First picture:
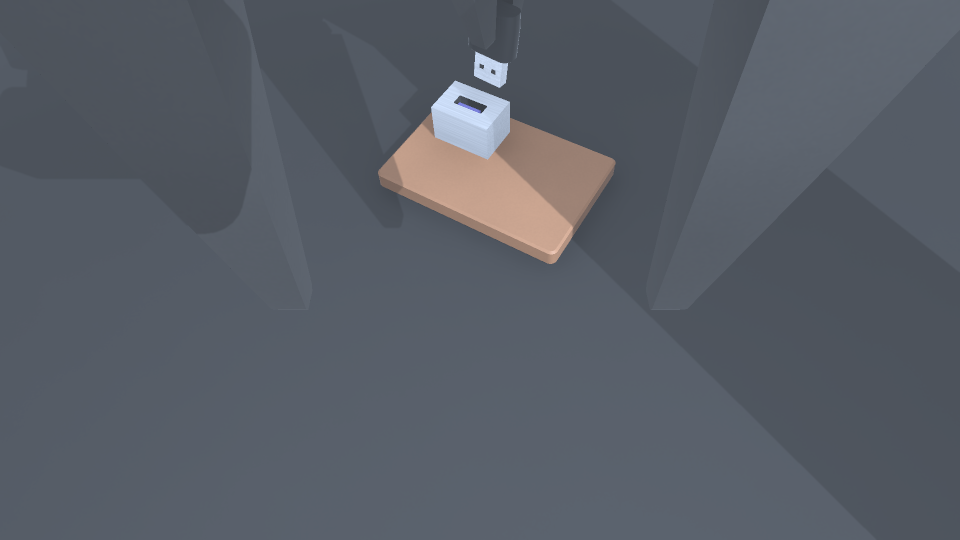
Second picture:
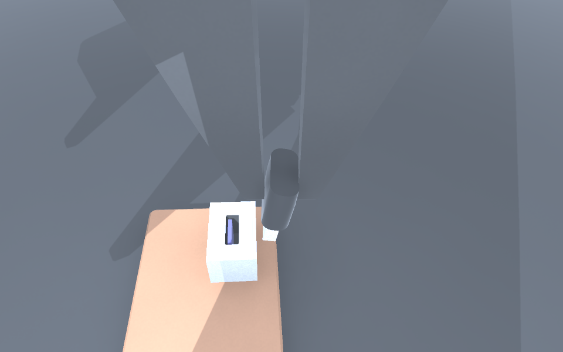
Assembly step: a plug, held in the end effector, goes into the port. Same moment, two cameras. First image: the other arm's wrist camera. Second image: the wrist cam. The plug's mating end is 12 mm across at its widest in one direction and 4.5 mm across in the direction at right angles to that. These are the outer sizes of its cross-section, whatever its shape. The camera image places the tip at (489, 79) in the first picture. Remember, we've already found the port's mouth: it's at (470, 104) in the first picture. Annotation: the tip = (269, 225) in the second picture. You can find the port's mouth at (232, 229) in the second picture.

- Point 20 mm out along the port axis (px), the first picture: (467, 60)
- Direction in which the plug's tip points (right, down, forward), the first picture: [-0.07, 0.63, 0.77]
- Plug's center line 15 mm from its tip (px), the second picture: (276, 201)
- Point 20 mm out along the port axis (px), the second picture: (228, 193)
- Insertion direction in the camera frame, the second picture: [-0.04, 0.66, 0.75]
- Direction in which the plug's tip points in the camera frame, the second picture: [-0.17, 0.63, 0.76]
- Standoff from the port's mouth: 2.3 mm
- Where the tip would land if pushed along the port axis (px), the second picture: (269, 229)
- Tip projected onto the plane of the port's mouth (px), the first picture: (489, 84)

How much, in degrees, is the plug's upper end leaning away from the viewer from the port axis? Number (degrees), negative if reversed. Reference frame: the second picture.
-2

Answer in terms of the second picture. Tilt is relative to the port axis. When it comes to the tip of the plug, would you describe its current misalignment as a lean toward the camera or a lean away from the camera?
Away

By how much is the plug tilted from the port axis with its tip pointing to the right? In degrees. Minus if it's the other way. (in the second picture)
-8

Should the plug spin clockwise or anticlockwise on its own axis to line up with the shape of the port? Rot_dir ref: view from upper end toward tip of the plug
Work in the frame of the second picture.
Anticlockwise

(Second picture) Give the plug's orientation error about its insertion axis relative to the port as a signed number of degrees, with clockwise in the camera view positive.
4°

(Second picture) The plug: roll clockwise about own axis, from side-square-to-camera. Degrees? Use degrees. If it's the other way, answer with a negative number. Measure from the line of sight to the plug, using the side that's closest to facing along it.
-12

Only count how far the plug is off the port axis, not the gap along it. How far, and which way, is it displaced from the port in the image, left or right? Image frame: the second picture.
13.0 mm right

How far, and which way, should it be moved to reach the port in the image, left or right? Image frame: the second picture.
13.0 mm left
